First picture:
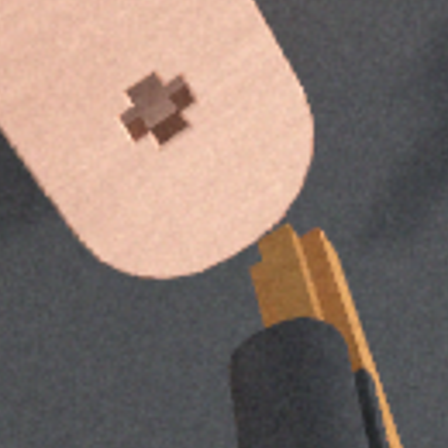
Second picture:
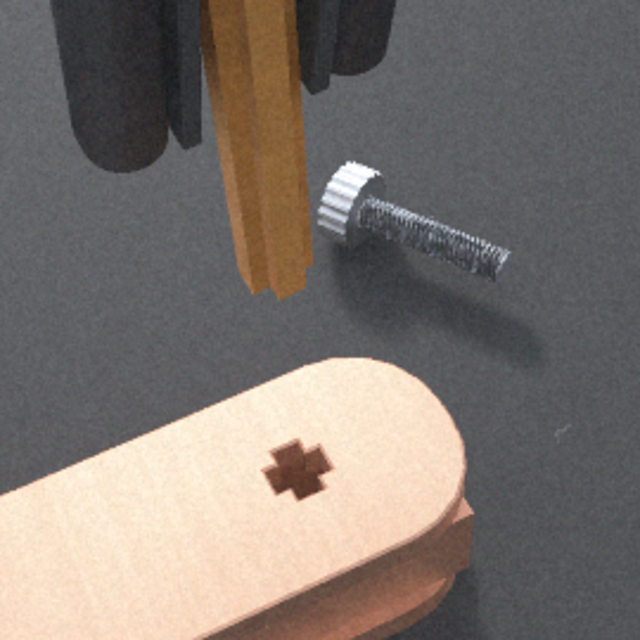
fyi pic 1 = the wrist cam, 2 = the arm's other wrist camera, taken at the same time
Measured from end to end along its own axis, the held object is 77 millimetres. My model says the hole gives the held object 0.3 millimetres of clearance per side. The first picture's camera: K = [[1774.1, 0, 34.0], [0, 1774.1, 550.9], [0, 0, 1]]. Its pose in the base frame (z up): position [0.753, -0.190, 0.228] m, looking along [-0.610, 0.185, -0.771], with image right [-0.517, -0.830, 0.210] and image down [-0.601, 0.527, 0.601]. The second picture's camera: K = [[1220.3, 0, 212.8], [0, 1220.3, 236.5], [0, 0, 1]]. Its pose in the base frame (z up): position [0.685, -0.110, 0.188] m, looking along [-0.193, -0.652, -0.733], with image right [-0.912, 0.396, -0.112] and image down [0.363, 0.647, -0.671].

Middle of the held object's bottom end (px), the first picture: [292, 259]
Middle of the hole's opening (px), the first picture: [158, 110]
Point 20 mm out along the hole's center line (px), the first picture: [209, 190]
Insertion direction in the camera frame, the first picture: [-0.21, -0.60, 0.77]
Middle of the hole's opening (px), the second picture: [298, 469]
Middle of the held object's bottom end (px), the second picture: [276, 269]
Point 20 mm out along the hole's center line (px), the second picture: [287, 380]
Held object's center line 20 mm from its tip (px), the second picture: [263, 165]
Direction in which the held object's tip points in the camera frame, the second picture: [0.10, 0.53, 0.84]
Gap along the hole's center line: 36.7 mm
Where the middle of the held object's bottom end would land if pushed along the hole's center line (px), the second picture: [296, 447]
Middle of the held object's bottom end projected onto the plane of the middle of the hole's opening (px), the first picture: [186, 103]
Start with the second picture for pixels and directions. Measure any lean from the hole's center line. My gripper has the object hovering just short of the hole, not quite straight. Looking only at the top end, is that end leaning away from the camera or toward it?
Toward the camera.
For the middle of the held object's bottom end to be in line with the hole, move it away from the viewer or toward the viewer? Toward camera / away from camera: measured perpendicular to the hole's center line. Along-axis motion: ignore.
Toward
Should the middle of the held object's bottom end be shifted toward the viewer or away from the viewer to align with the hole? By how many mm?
3.3 mm toward
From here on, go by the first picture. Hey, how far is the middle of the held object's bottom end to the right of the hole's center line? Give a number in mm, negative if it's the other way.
3.3
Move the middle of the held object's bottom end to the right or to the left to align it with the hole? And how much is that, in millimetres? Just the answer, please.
3.3 mm left
